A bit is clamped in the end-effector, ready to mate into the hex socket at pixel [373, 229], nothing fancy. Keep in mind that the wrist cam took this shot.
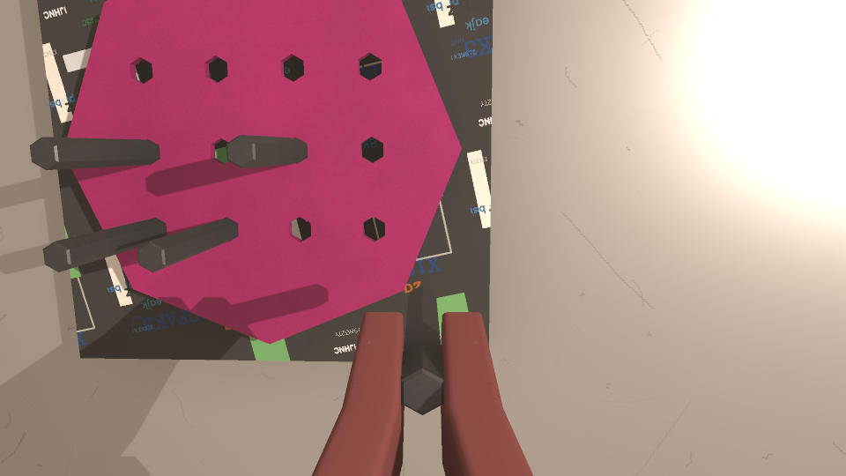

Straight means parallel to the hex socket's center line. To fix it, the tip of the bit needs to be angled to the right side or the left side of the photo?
It needs to be angled to the right side.

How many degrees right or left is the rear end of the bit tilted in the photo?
3° right.

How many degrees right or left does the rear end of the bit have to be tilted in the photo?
3° left.

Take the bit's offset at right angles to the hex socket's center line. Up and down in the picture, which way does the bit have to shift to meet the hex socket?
Up

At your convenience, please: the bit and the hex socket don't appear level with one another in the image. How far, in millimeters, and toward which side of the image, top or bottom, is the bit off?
Toward the bottom, 13.9 mm

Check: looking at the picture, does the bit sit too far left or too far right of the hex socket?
Too far right
